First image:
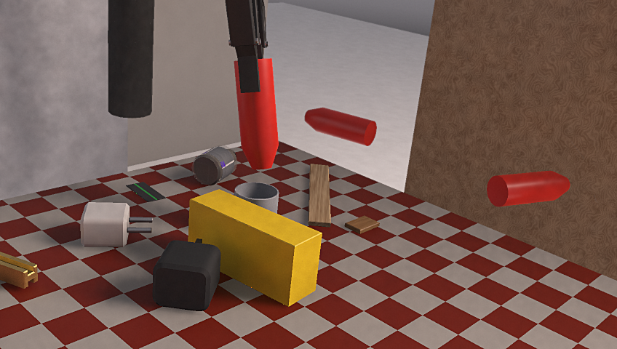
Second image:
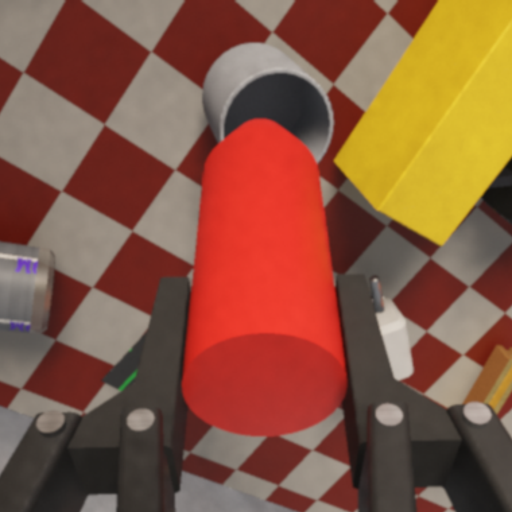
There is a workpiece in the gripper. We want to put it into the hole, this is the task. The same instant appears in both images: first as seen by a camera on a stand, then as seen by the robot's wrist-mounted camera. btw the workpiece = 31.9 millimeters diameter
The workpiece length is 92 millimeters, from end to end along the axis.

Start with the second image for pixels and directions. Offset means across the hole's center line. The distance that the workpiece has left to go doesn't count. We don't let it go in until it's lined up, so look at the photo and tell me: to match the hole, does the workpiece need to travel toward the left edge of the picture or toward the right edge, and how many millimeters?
Toward the right edge, 9.4 mm

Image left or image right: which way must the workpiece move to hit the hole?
Image right

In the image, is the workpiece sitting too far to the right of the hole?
No

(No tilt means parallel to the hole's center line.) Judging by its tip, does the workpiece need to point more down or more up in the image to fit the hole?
down

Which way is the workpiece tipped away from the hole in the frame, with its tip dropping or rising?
rising

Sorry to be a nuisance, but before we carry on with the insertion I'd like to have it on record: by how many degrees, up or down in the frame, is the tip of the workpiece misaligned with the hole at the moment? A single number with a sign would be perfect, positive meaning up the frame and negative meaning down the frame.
+10.6°

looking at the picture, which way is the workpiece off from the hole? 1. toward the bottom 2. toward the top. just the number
2

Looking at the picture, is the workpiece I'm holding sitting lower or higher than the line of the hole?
higher

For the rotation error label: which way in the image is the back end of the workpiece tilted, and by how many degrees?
Left, 11.9°

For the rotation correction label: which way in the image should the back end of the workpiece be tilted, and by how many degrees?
Right, 11.9°
